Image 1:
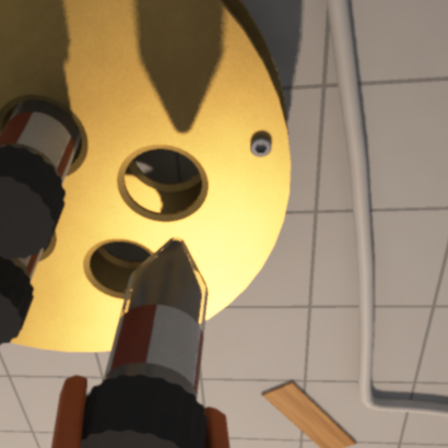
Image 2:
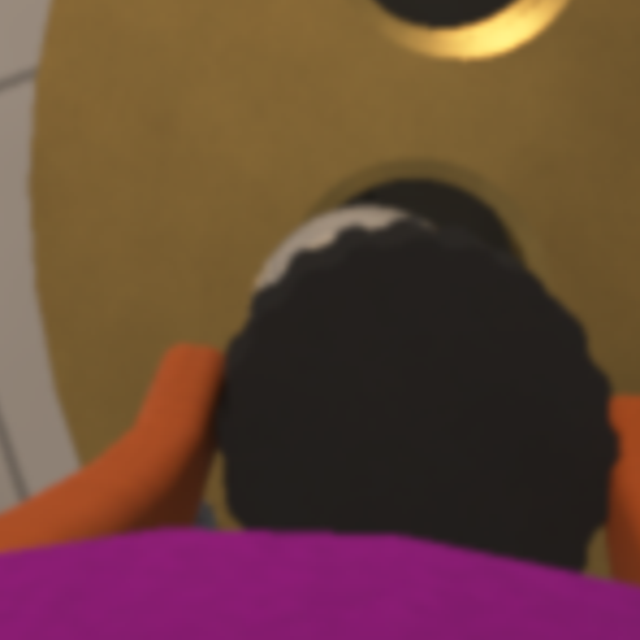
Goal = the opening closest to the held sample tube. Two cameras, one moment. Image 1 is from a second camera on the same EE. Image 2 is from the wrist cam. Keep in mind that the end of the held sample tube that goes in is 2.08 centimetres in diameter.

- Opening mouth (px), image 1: (162, 185)
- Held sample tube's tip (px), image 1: (176, 244)
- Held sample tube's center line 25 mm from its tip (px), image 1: (164, 308)
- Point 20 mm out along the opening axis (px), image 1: (154, 225)
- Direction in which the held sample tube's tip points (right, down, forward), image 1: [0.14, -0.67, 0.73]
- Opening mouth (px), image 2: (416, 298)
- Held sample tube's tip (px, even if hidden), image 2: (354, 305)
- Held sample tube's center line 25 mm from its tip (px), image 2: (373, 344)
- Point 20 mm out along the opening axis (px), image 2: (430, 330)
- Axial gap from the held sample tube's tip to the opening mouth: 22 mm
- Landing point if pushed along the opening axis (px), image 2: (346, 272)
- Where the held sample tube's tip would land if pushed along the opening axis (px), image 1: (183, 198)
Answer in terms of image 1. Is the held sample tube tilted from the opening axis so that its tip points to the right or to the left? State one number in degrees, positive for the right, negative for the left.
1.4
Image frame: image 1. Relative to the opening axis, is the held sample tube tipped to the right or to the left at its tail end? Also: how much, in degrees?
1.4° left
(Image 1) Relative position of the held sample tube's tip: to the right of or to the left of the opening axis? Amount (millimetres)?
7 mm right
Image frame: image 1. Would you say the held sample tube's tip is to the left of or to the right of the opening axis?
Right
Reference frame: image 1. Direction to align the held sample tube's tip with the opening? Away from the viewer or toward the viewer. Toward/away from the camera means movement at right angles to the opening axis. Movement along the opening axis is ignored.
Toward
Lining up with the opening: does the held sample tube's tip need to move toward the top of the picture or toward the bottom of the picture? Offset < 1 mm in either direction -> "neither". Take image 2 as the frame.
Down
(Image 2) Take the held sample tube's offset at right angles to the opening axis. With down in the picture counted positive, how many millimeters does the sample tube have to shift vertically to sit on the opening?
3 mm
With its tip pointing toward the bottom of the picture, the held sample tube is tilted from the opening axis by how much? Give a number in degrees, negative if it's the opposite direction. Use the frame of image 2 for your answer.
1.0
